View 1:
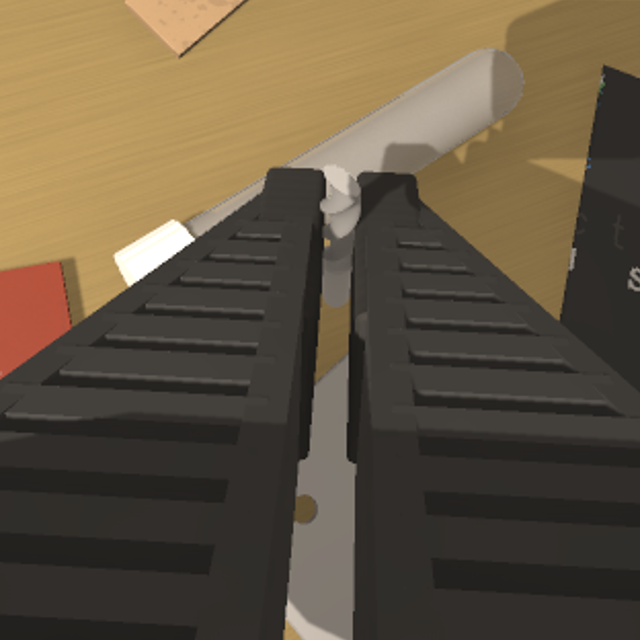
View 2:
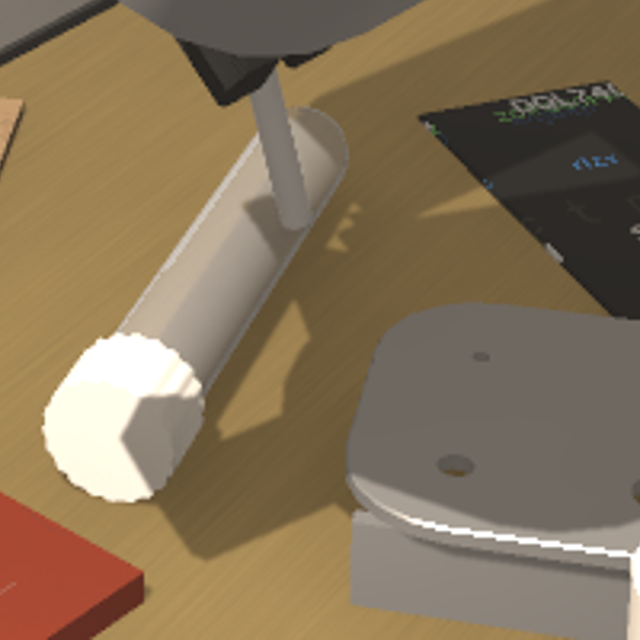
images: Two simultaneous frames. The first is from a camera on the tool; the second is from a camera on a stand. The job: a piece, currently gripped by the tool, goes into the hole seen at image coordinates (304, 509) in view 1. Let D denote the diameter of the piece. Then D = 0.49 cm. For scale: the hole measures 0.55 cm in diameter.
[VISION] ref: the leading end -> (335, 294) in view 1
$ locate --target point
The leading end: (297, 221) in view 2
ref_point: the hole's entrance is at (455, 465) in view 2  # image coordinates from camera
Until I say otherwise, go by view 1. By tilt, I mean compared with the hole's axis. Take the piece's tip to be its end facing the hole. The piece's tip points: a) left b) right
b
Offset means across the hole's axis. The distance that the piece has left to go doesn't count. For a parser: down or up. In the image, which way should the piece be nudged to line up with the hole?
down
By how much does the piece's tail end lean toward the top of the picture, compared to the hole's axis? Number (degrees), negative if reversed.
1.7
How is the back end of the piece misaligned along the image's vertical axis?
Tilted up
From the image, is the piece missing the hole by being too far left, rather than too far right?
No
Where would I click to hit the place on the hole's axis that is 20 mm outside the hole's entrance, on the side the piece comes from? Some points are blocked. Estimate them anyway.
(328, 520)
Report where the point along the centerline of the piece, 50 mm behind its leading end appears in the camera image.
(339, 224)
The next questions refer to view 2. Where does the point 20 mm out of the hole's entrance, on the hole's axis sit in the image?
(460, 348)
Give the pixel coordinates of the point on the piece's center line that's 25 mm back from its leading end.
(264, 90)
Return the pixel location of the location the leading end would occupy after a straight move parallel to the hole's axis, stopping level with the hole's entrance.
(295, 343)
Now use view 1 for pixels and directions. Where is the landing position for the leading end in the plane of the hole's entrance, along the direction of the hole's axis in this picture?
(309, 309)
